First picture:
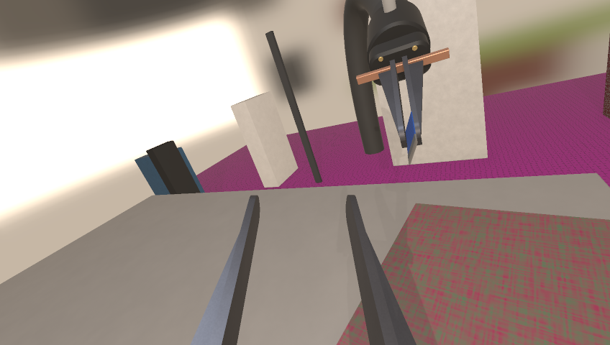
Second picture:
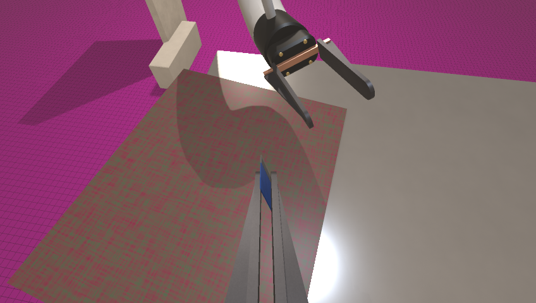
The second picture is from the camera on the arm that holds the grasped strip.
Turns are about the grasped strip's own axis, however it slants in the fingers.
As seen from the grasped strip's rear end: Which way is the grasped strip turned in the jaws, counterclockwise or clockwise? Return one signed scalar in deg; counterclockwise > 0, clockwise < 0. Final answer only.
19.7
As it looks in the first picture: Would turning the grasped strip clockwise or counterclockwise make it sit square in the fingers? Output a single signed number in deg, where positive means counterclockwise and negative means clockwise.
19.7
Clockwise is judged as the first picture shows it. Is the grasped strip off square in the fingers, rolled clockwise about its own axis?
yes
